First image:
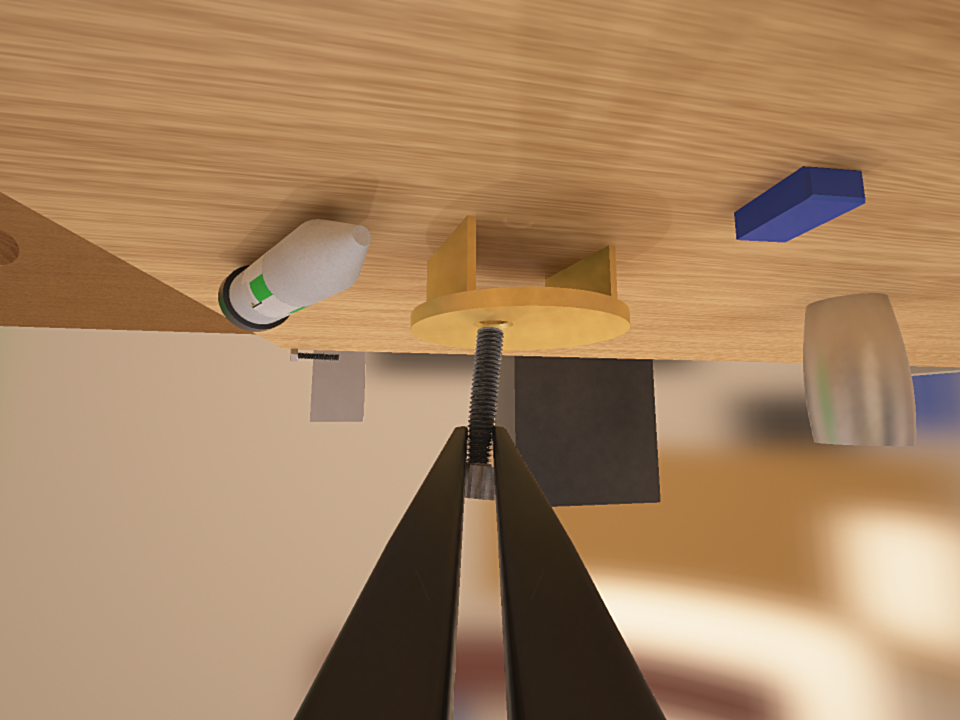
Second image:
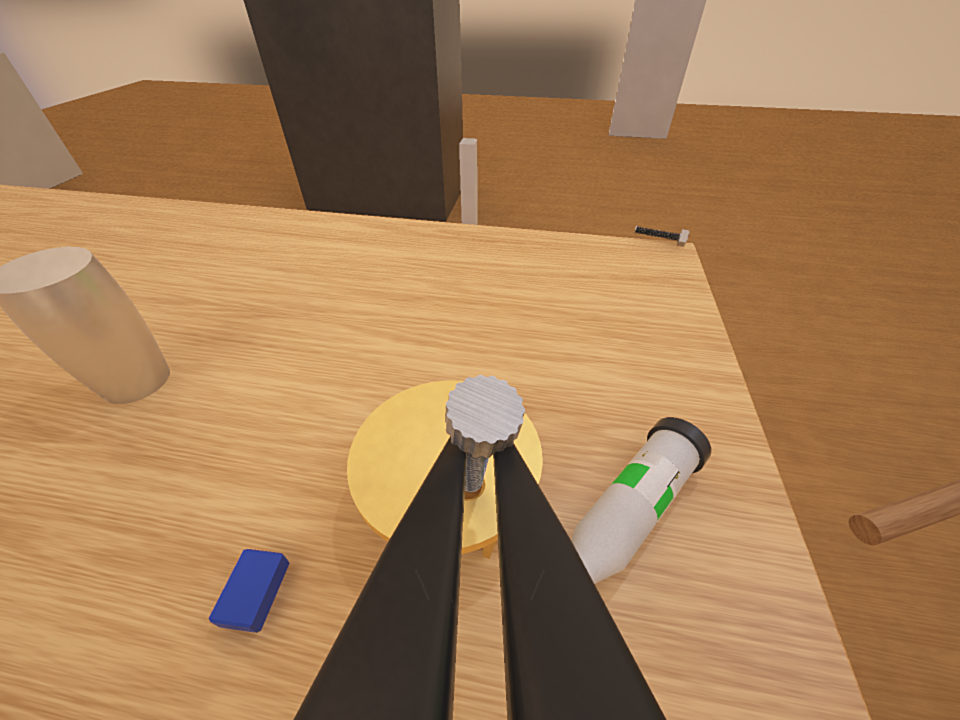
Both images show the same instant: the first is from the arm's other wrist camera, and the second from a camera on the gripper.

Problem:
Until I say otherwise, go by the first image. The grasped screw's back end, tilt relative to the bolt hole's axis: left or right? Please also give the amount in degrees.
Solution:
5° left
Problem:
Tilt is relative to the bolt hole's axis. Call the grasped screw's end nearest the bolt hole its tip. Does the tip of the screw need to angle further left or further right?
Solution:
Further left
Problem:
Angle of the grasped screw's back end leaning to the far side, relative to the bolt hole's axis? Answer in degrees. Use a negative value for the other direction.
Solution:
-7
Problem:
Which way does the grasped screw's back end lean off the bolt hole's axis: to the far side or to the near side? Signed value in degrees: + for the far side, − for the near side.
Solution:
-7
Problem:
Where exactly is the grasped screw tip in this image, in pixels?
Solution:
x=490, y=331
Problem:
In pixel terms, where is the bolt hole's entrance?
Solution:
x=493, y=324
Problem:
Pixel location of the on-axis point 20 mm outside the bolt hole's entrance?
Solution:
x=493, y=380
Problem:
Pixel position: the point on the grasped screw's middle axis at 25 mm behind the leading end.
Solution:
x=484, y=399
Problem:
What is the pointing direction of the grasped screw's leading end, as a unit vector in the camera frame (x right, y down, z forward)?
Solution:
[0.10, -0.96, 0.26]
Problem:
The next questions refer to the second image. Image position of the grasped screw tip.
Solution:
x=470, y=480
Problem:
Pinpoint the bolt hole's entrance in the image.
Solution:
x=468, y=484
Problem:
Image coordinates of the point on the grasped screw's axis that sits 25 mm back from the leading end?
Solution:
x=476, y=453
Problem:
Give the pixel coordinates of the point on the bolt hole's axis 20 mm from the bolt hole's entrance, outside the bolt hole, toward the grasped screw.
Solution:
x=467, y=457
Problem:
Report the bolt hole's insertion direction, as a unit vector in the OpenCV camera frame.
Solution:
[0.00, 0.71, 0.70]
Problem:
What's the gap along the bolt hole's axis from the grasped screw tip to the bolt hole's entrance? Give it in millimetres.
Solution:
2 mm
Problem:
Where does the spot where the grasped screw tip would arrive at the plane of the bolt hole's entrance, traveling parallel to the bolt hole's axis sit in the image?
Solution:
x=470, y=483
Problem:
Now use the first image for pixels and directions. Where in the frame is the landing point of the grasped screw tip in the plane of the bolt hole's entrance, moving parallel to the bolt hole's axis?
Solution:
x=490, y=325
